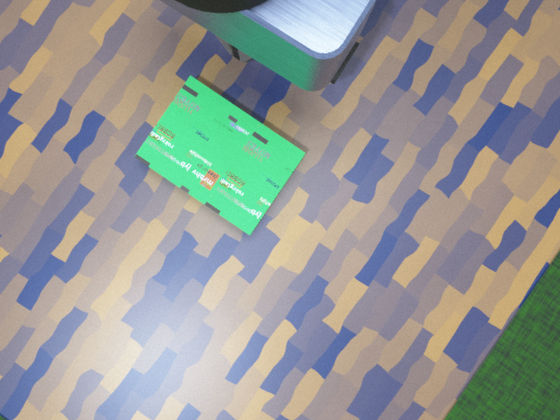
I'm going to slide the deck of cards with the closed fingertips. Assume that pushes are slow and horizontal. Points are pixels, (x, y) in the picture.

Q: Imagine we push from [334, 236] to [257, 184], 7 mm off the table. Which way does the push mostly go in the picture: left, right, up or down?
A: left

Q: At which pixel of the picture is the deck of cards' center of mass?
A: [220, 156]

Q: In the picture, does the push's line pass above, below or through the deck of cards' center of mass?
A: Through it

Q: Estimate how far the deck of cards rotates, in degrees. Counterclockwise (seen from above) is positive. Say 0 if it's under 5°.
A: 0
